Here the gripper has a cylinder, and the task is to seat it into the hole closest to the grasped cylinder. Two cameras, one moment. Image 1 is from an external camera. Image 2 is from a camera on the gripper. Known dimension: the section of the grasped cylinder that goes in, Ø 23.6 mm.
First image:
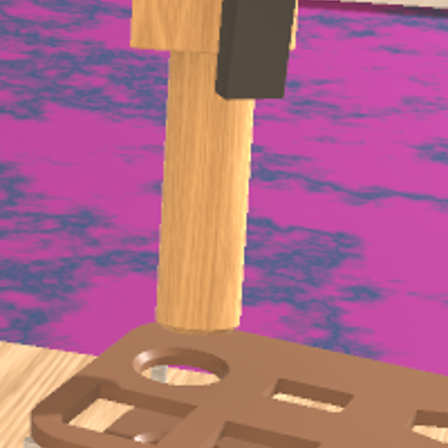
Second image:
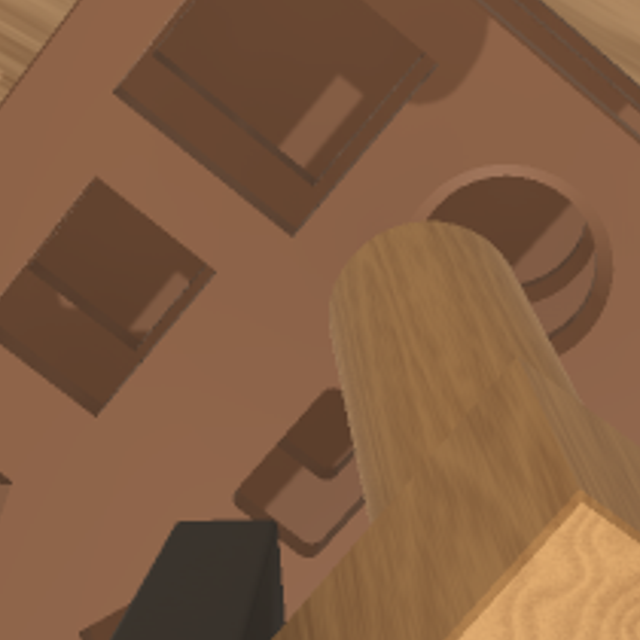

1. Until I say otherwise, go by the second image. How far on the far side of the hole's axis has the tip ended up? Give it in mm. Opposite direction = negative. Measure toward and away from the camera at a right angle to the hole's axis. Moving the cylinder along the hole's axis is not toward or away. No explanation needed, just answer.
0.9

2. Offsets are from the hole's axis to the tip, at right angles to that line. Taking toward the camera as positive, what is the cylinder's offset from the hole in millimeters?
-0.9 mm

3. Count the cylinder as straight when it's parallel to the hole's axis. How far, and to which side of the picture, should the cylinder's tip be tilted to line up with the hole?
10° to the right

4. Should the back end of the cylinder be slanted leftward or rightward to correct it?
It should be slanted leftward.

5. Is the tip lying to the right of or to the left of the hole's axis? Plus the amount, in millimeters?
left, 10.0 mm

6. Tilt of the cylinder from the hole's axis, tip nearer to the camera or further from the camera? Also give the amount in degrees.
nearer, 1°

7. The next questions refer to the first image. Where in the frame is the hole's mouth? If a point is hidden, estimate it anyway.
(181, 366)

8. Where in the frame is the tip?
(197, 327)

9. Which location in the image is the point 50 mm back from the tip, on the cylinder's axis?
(207, 149)

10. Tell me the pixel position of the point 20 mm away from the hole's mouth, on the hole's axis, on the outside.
(186, 301)

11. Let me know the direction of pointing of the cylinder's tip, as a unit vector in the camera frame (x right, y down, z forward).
[-0.04, 0.97, 0.25]

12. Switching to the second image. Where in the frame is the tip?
(423, 308)

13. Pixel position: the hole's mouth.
(505, 269)

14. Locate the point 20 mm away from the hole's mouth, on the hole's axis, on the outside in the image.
(505, 317)

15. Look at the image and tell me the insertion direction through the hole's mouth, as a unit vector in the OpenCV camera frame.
[0.07, -0.35, 0.94]

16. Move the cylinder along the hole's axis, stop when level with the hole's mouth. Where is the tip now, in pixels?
(428, 270)

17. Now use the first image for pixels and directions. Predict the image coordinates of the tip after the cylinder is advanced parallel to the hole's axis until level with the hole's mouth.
(192, 379)
